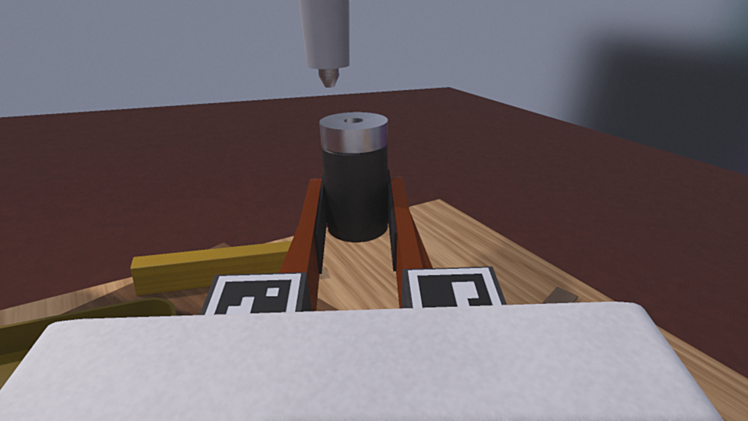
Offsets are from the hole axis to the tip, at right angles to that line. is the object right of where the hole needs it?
no
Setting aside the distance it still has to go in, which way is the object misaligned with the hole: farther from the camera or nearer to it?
Nearer
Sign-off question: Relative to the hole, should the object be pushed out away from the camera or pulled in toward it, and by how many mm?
Out away from the camera, 2.6 mm
